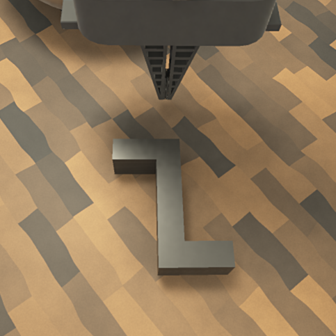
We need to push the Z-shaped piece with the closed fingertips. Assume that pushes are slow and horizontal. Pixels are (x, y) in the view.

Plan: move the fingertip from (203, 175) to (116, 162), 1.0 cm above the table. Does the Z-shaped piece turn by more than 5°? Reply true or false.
true
